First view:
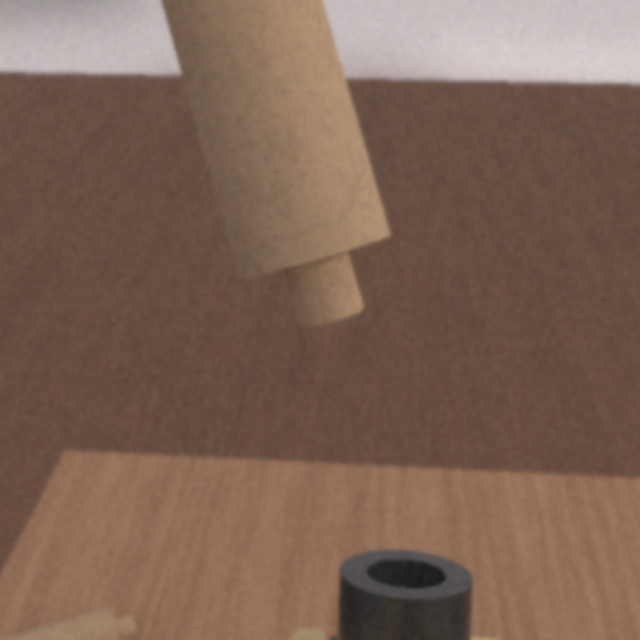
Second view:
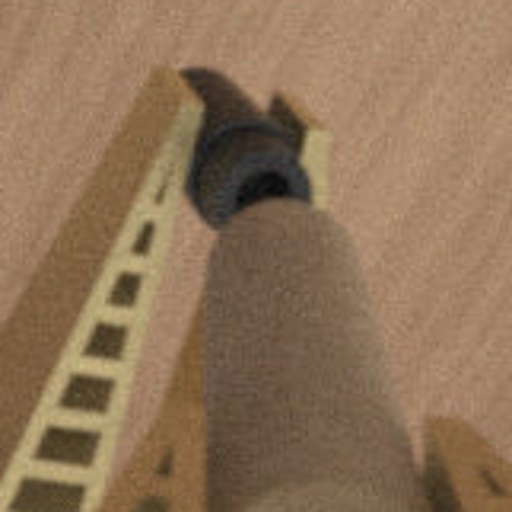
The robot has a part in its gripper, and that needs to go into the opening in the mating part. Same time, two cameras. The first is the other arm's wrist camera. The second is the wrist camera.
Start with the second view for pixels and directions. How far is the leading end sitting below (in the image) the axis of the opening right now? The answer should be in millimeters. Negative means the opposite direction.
-6.4
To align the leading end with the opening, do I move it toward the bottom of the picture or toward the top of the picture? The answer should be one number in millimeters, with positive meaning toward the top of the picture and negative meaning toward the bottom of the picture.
-6.4
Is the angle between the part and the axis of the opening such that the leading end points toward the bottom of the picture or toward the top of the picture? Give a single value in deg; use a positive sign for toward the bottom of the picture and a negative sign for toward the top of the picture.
5
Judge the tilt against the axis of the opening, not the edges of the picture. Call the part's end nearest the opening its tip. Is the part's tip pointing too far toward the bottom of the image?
Yes
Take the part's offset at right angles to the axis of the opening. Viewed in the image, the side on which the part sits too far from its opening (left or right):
Left
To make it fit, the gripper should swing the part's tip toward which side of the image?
Left
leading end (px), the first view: [332, 317]
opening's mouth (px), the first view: [405, 572]
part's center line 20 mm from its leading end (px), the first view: [290, 172]
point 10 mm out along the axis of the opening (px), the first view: [408, 492]
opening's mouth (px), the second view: [264, 201]
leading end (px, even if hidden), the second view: [280, 255]
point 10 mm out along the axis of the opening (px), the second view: [286, 227]
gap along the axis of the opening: 31.2 mm
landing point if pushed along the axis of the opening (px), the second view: [211, 168]
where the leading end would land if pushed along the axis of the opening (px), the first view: [322, 558]
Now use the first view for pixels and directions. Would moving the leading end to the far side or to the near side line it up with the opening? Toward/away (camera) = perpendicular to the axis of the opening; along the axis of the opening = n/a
near side
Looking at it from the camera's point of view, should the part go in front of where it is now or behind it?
front
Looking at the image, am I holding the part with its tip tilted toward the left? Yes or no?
No
